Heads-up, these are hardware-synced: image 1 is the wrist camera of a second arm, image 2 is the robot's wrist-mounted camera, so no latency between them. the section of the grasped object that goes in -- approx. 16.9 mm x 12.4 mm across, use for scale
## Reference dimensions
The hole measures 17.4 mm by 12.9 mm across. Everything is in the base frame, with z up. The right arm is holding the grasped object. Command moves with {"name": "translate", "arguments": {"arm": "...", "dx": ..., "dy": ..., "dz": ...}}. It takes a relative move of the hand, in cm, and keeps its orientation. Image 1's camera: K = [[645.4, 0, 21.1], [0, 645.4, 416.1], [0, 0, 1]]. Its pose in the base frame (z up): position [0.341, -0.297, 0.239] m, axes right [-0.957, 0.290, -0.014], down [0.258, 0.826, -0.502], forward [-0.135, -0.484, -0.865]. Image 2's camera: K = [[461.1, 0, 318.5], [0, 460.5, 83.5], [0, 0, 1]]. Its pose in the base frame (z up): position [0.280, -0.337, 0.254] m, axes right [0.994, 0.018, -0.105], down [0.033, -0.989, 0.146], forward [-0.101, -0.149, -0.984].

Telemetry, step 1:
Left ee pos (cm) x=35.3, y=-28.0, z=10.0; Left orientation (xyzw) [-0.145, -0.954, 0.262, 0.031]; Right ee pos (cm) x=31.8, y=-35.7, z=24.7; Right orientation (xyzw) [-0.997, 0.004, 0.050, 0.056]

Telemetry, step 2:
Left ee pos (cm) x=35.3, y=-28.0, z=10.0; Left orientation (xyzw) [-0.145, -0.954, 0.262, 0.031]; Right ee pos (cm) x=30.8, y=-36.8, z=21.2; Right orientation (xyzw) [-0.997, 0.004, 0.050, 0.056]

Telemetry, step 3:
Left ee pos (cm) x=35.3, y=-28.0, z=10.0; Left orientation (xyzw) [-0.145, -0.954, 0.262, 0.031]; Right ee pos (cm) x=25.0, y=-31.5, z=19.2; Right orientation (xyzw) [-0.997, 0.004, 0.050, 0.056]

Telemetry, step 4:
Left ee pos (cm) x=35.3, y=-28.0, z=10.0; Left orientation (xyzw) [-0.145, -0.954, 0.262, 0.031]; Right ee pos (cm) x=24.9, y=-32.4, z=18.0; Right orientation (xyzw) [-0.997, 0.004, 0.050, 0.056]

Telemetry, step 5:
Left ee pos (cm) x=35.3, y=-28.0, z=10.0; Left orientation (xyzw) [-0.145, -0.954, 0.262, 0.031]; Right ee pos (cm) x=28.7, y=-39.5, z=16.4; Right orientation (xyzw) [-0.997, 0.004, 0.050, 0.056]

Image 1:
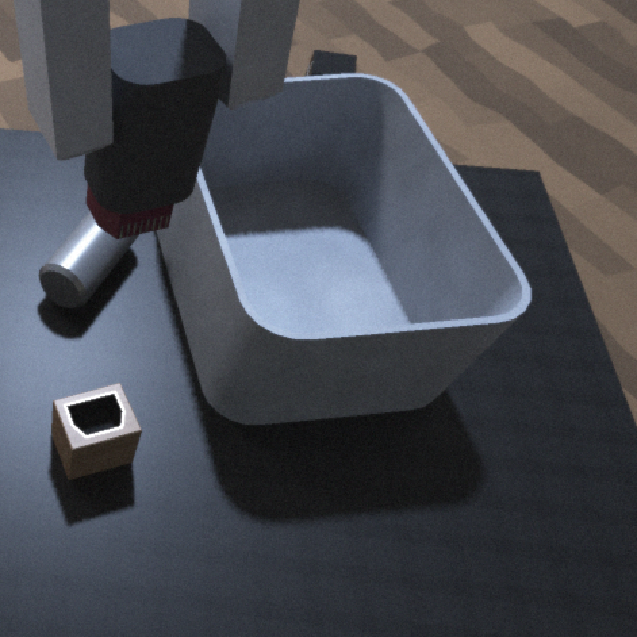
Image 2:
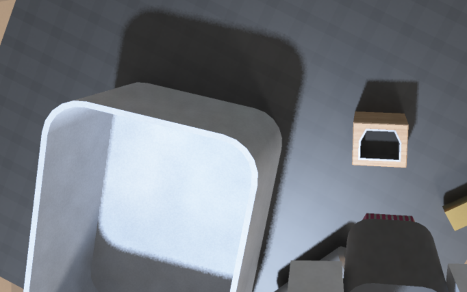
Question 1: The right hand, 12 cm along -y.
{"name": "translate", "arguments": {"arm": "right", "dx": 0.0, "dy": -12.0, "dz": 0.0}}
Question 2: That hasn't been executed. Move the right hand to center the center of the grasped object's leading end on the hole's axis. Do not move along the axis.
{"name": "translate", "arguments": {"arm": "right", "dx": 0.0, "dy": 0.0, "dz": 0.0}}
